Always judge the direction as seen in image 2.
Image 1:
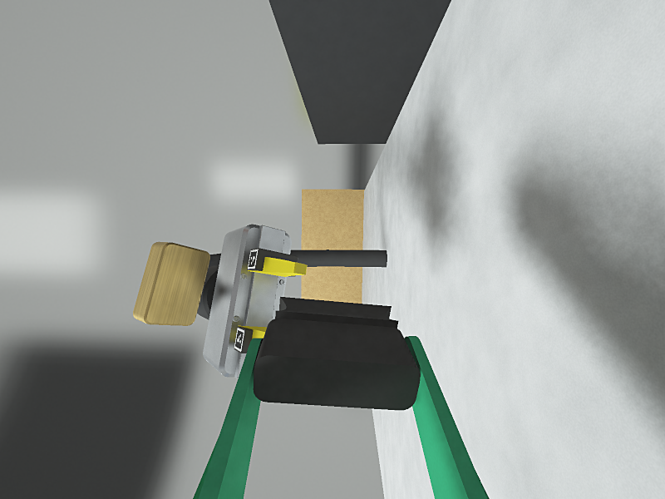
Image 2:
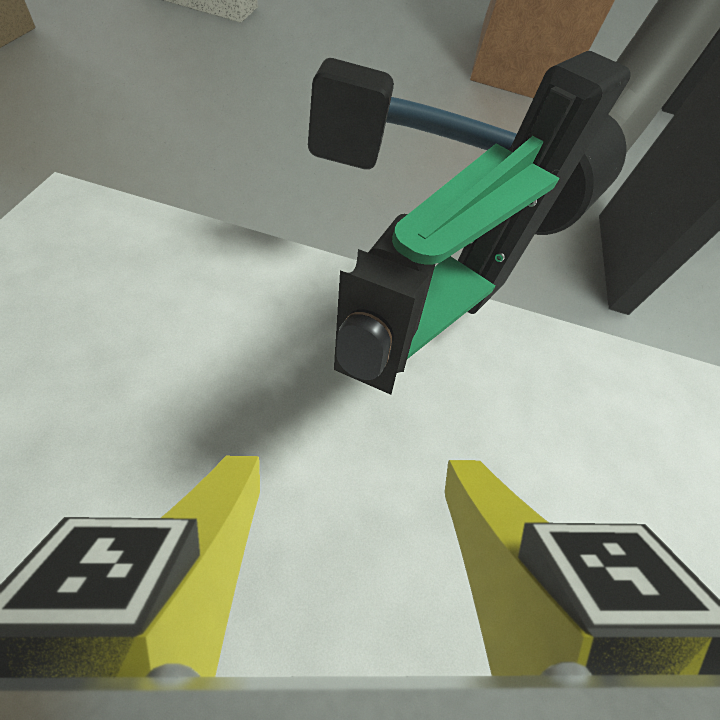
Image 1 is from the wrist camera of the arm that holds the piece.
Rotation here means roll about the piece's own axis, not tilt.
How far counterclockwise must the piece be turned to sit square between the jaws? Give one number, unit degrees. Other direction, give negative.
-6
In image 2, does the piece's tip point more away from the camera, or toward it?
Toward
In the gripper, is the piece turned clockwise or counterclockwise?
Counterclockwise
